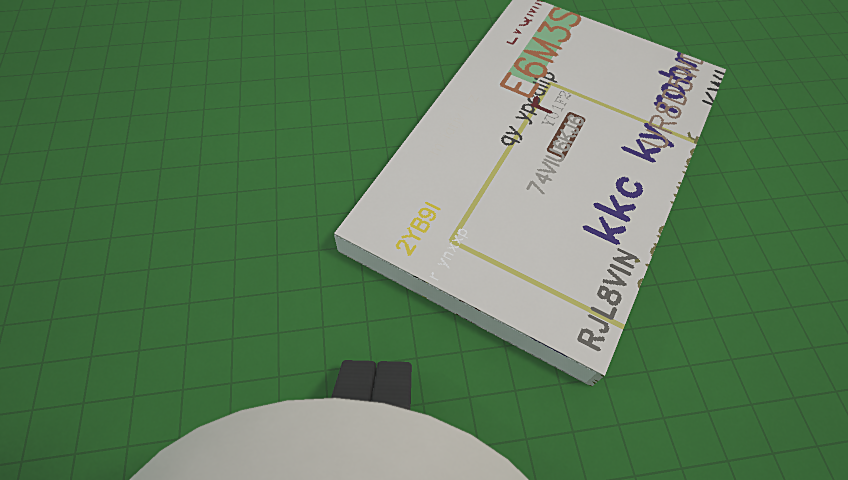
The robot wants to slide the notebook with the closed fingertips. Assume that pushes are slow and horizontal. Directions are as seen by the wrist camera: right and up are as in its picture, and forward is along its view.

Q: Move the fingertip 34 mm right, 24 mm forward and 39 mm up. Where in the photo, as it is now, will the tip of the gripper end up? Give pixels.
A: (483, 238)

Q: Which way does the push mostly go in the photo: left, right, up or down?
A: up

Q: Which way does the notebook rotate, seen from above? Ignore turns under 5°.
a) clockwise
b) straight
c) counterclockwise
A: b
